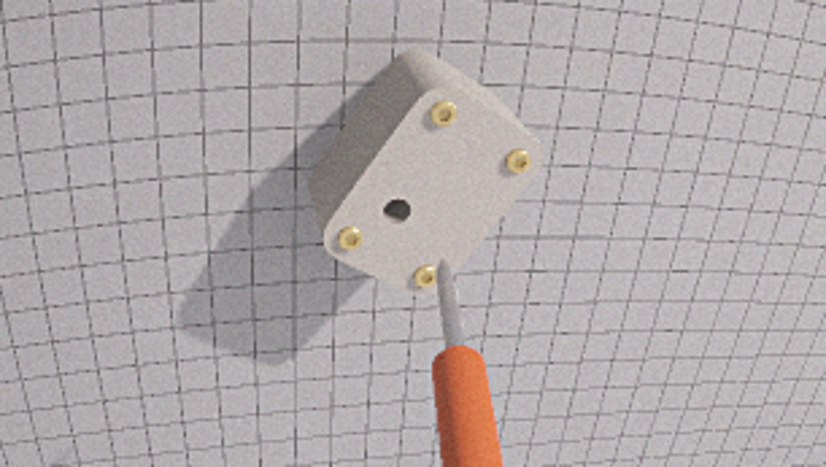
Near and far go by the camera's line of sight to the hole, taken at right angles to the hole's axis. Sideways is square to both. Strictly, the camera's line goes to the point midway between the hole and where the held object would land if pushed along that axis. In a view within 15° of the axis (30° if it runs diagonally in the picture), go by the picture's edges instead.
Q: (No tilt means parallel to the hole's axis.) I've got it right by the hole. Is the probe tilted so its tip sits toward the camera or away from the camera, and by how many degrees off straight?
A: Tip away from the camera, 4°
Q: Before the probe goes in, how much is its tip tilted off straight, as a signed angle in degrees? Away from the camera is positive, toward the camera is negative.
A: +4°
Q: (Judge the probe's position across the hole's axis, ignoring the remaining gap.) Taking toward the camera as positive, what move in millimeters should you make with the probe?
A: -6.6 mm
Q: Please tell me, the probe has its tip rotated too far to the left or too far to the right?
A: Too far to the right.
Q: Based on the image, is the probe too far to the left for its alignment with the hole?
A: No
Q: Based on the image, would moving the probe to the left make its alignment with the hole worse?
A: No
